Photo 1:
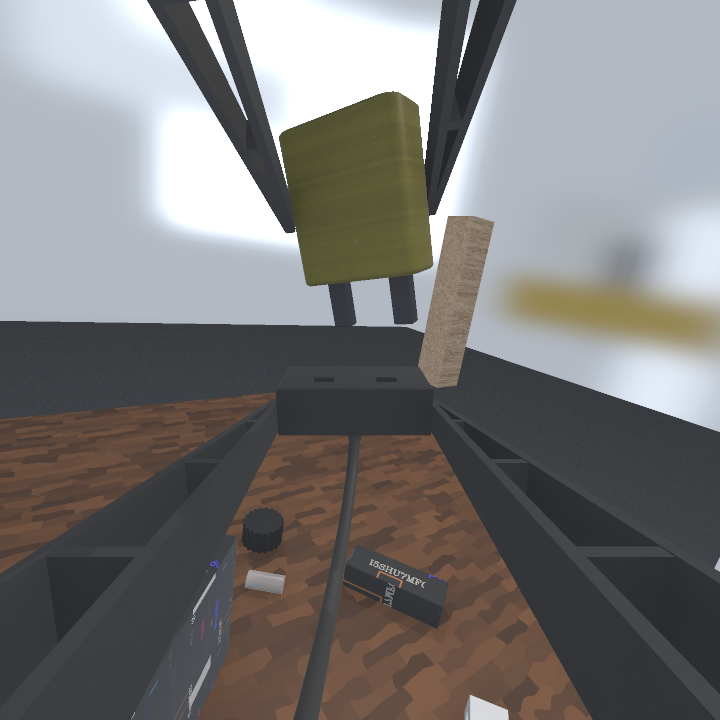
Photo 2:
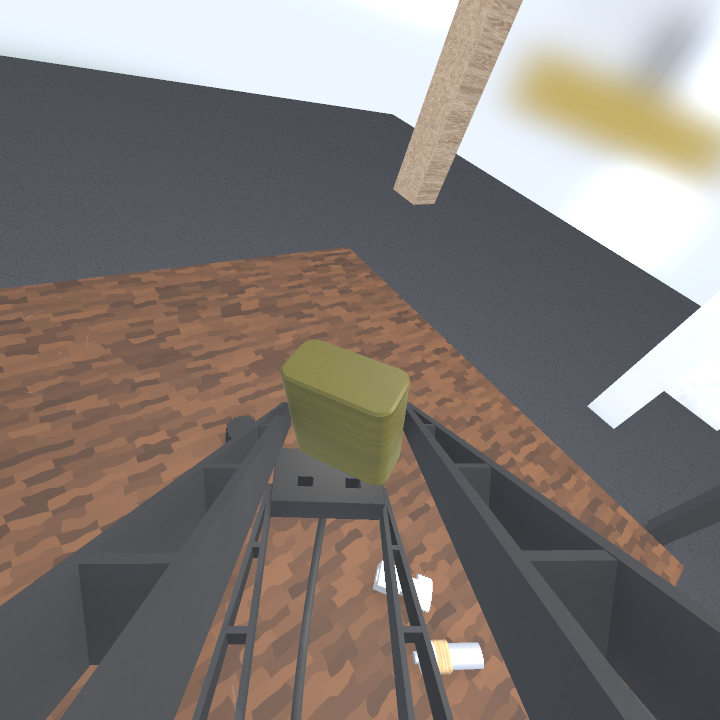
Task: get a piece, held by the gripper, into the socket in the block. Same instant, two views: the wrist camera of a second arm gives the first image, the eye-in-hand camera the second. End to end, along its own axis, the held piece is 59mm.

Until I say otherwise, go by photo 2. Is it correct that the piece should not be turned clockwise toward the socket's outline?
Yes

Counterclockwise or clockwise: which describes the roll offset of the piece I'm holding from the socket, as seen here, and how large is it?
Clockwise, 30°.

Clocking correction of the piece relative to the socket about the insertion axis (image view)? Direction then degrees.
CCW 30 deg

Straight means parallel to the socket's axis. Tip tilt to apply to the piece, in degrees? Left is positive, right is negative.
+9°

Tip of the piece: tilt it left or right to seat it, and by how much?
Left by 9°

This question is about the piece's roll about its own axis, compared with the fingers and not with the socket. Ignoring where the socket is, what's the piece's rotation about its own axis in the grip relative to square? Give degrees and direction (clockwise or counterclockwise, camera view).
29° clockwise

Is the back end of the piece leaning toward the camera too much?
Yes

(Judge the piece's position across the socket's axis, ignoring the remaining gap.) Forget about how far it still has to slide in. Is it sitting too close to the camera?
Yes

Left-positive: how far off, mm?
-7 mm

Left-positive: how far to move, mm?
7 mm
